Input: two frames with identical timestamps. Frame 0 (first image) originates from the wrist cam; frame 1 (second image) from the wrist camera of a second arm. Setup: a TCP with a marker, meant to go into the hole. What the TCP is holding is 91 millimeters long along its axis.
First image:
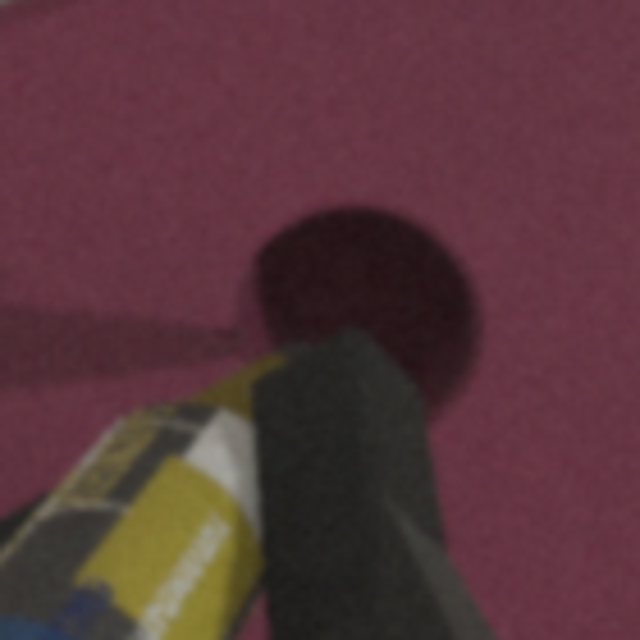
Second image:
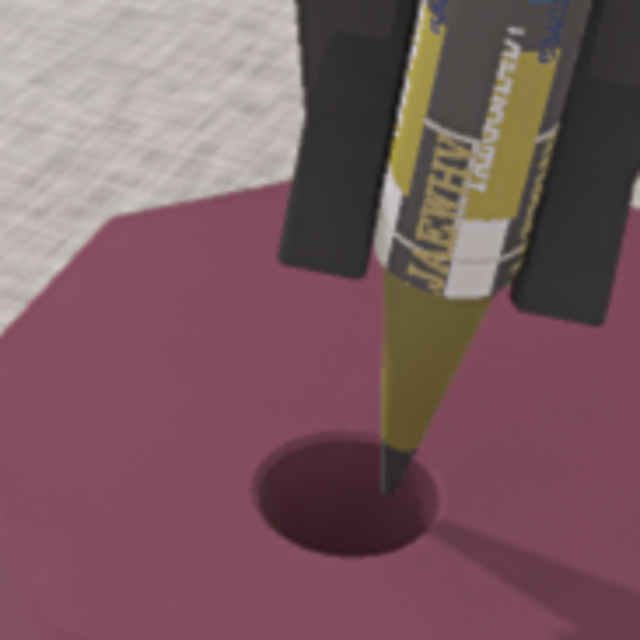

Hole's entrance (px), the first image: x=351, y=327
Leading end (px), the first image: x=299, y=347
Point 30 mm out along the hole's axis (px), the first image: x=326, y=445
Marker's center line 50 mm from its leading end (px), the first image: x=113, y=610
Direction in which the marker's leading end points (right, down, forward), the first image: [0.30, -0.30, 0.91]
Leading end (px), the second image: x=388, y=492
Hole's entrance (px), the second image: x=348, y=491
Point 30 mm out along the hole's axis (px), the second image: x=355, y=267
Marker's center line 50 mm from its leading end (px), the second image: x=480, y=111
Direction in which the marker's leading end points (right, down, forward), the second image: [-0.10, 0.80, 0.60]
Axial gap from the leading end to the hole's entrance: 1 mm
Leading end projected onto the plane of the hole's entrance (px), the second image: x=387, y=501
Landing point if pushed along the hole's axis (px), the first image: x=300, y=343
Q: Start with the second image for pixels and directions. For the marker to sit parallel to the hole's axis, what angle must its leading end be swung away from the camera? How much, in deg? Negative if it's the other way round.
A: -3
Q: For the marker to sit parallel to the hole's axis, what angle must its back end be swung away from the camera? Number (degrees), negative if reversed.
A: 3
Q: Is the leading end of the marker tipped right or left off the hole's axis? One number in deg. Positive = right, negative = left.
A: -8
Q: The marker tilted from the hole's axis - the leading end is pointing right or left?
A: Left
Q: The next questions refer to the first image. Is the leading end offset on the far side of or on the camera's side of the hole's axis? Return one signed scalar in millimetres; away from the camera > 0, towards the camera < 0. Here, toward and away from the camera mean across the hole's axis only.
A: 2
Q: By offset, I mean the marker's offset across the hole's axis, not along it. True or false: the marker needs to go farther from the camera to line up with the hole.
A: False
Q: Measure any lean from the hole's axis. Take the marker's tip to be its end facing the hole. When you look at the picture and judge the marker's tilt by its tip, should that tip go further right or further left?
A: The tip should go further left.
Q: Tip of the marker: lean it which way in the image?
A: Left
